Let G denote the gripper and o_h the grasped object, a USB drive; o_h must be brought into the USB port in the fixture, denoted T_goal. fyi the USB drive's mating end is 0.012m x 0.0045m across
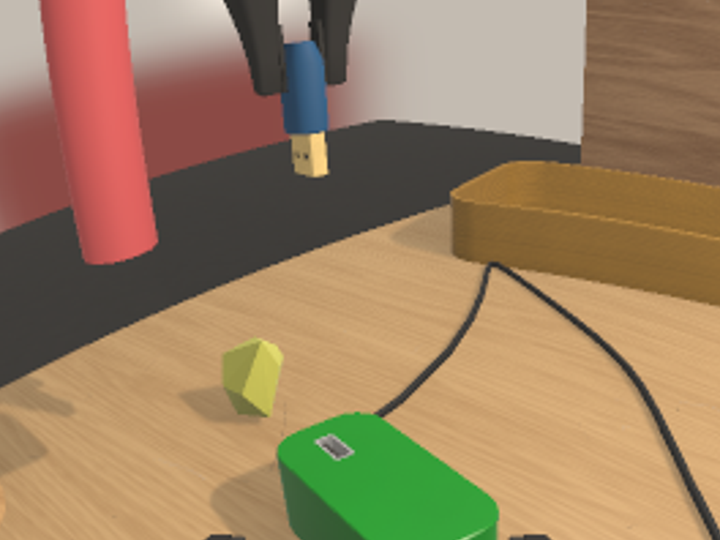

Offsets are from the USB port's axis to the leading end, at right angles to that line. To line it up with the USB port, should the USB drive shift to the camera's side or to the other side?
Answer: the camera's side
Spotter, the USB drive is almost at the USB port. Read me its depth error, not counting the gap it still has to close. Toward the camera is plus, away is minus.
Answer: -19.6 mm
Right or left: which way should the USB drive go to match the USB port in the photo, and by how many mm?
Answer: Left, 1.6 mm
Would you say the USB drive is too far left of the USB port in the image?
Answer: No
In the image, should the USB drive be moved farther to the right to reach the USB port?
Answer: No
